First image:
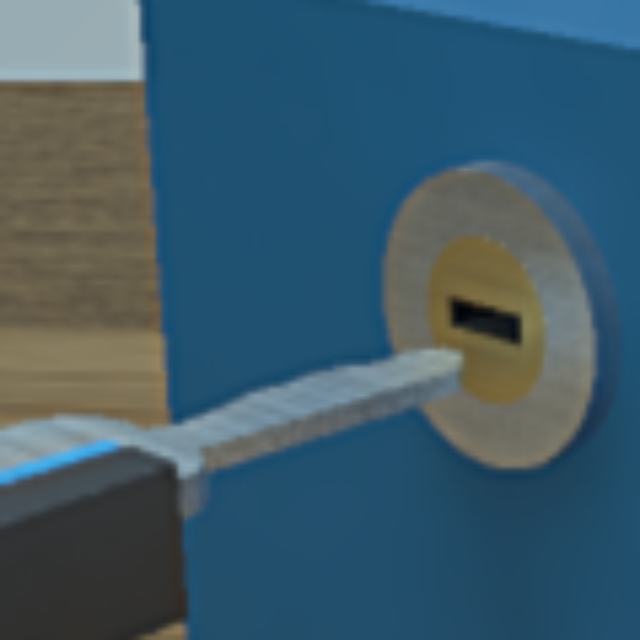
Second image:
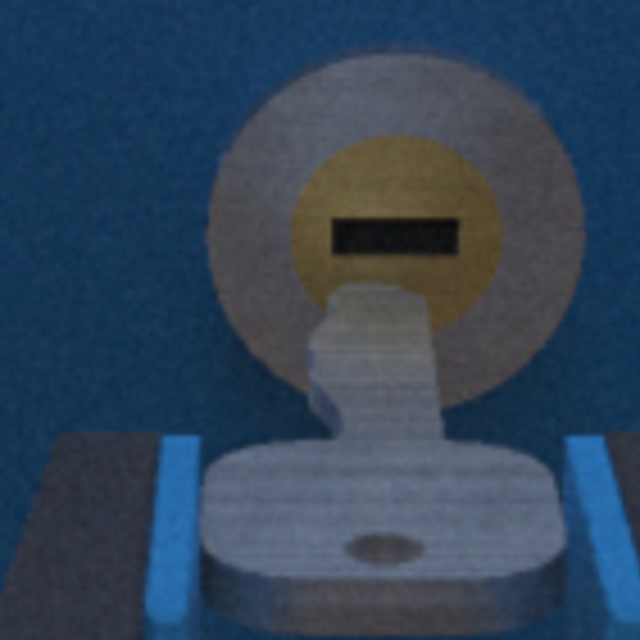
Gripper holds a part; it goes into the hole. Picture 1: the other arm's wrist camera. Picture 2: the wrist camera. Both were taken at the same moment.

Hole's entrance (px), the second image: (395,236)
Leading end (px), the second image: (364,296)
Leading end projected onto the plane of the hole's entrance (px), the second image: (363,288)
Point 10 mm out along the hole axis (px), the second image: (401,286)
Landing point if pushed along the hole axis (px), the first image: (469,357)
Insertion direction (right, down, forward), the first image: [0.70, -0.27, 0.67]
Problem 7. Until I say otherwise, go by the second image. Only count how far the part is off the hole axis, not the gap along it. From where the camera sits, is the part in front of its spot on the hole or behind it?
behind
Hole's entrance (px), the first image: (485,320)
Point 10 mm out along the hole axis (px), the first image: (388,349)
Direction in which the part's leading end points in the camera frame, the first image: [0.70, -0.26, 0.67]
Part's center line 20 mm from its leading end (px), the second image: (372,408)
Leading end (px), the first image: (454,362)
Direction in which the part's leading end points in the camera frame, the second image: [0.01, -0.25, 0.97]
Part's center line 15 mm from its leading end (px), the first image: (306,407)
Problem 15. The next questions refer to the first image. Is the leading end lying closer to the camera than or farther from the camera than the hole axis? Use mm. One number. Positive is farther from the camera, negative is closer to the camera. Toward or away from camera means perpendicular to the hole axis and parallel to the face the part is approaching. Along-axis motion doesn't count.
3.1
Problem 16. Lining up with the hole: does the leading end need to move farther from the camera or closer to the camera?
Closer
